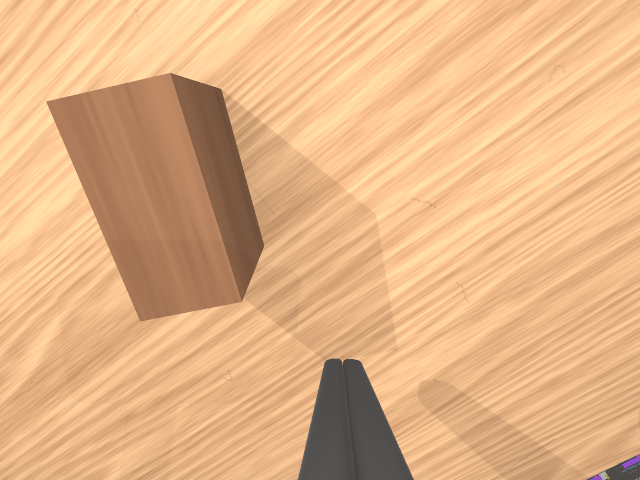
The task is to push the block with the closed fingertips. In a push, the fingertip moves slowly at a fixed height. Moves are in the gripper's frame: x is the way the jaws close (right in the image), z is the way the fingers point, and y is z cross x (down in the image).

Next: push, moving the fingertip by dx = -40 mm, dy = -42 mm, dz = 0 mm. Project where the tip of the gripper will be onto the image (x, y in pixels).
(191, 225)

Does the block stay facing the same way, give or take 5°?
Yes
